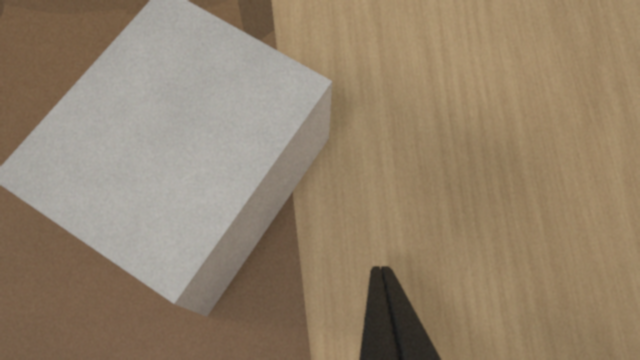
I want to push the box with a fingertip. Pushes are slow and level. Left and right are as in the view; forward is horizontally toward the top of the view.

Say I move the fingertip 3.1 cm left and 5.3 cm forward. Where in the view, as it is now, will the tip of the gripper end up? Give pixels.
[266, 87]

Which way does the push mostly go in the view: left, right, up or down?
up

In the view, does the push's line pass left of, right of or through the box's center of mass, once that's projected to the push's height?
Right of it

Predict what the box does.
It slides, and turns counterclockwise by about 25° (seen from above).
